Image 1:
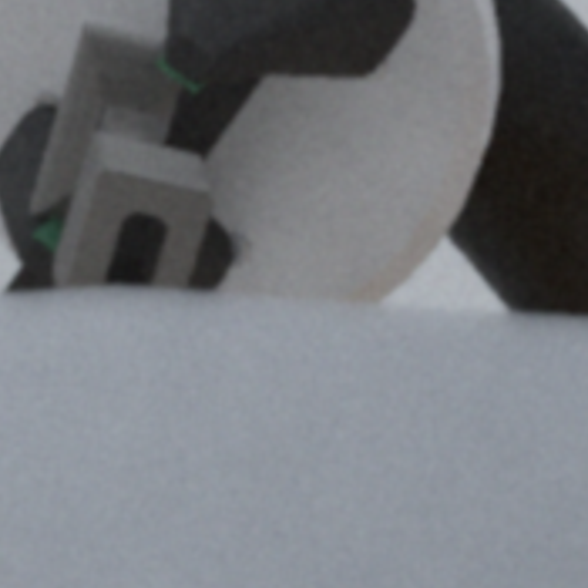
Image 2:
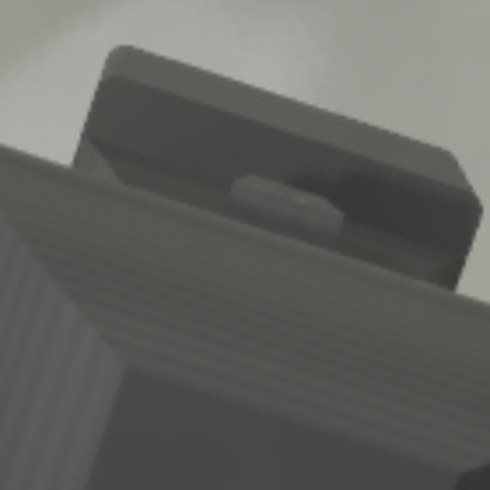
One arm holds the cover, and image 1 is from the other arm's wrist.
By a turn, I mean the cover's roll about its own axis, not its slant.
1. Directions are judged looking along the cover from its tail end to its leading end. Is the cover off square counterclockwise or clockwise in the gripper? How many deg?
clockwise, 18 degrees

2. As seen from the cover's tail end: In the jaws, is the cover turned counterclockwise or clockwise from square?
clockwise

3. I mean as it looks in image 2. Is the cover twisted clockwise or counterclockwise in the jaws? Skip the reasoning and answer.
clockwise

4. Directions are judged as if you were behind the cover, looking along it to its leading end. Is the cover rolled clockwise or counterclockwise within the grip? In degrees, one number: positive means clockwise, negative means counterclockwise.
18
